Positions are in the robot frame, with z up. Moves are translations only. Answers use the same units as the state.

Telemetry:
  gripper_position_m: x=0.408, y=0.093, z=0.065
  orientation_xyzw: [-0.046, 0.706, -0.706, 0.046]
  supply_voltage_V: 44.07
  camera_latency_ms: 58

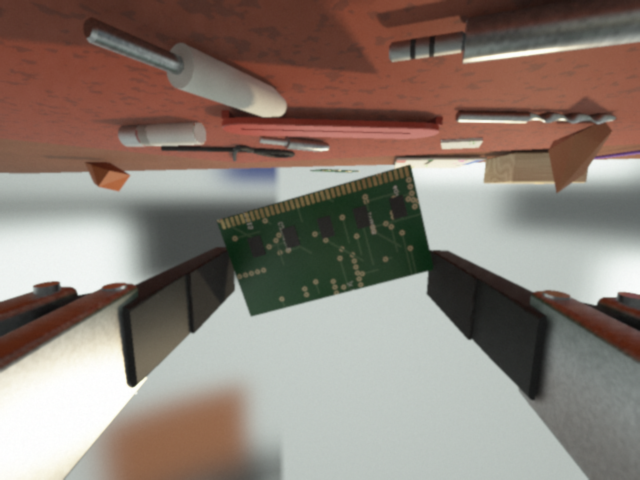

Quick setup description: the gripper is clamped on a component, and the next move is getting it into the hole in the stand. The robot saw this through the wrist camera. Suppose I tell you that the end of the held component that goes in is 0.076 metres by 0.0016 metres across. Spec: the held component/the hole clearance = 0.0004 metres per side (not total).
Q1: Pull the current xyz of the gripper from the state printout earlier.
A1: x=0.408, y=0.093, z=0.065
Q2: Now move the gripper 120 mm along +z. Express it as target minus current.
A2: x=0.000, y=0.000, z=0.120
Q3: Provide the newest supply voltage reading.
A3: 44.07 V
